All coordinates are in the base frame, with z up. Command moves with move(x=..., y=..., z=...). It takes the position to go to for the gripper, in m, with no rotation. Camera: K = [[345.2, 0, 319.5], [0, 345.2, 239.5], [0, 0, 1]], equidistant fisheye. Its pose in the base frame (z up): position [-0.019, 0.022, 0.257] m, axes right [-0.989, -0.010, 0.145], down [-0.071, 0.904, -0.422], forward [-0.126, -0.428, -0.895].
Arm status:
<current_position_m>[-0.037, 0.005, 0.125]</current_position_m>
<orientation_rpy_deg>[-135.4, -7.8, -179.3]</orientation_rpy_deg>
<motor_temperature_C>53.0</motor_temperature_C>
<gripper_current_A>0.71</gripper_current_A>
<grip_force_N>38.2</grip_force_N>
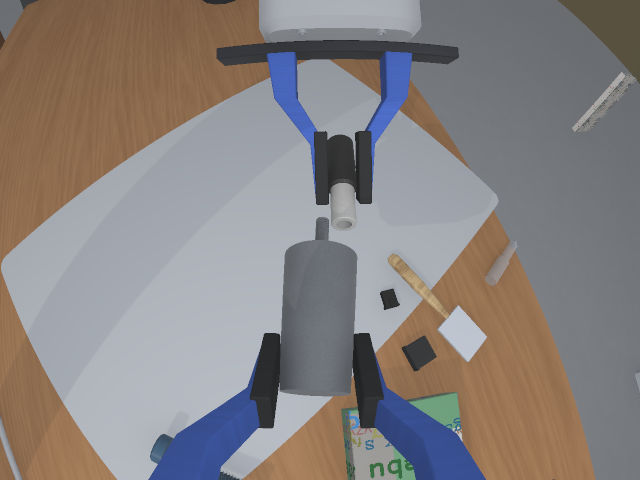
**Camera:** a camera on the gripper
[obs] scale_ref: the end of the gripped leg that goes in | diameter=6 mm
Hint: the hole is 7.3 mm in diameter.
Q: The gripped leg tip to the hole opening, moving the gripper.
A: move(x=-0.048, y=0.004, z=0.121)
